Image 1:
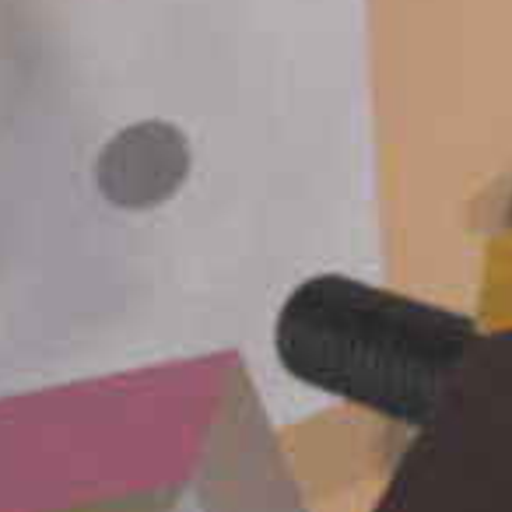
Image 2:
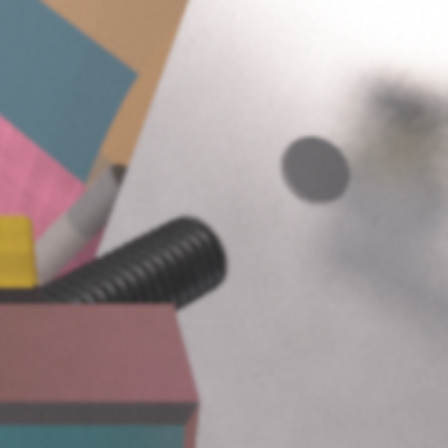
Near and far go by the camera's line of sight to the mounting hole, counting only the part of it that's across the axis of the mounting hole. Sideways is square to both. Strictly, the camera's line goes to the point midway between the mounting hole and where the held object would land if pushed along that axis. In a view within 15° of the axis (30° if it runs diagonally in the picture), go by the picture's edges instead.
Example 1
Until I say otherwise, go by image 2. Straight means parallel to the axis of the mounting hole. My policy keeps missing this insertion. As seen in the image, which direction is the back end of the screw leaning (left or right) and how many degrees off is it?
Left, 13 degrees
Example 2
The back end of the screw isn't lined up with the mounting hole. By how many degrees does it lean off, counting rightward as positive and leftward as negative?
-13°
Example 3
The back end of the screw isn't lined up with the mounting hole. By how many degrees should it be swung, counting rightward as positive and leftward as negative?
+13°
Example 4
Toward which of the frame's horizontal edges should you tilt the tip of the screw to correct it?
Toward the bottom edge
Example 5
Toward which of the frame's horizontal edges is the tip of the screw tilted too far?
Toward the top edge
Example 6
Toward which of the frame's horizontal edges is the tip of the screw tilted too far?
Toward the top edge
